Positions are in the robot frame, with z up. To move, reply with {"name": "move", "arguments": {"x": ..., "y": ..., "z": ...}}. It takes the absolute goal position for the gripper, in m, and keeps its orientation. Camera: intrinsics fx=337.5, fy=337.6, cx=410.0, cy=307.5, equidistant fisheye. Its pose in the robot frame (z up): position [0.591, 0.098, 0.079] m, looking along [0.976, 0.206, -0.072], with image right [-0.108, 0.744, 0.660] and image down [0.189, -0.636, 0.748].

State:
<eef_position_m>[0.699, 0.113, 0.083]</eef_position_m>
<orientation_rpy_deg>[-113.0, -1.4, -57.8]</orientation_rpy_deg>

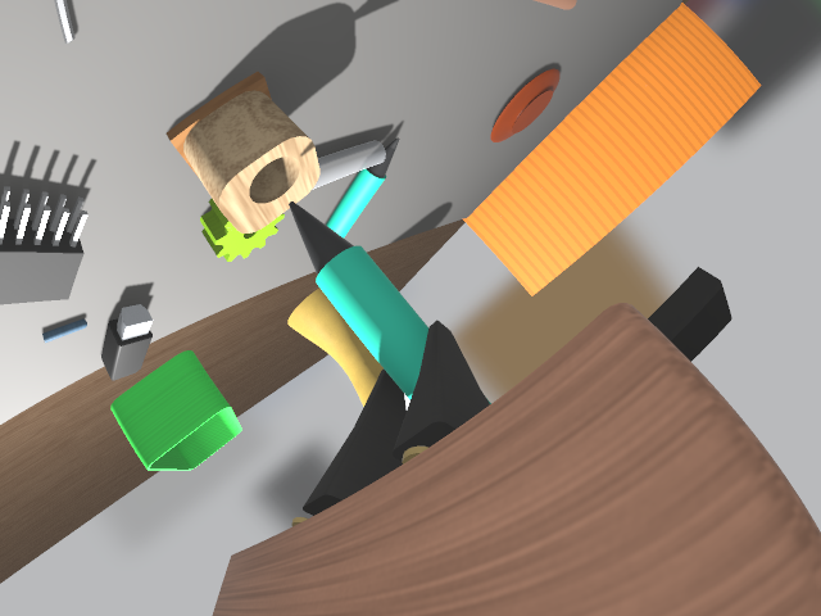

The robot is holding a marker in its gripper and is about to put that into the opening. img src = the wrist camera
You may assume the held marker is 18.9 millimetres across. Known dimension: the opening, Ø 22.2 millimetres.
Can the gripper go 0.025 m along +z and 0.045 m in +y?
{"name": "move", "arguments": {"x": 0.699, "y": 0.158, "z": 0.108}}
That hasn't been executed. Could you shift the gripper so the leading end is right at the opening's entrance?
{"name": "move", "arguments": {"x": 0.698, "y": 0.114, "z": 0.071}}
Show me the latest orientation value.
[-113.0, -1.4, -57.8]
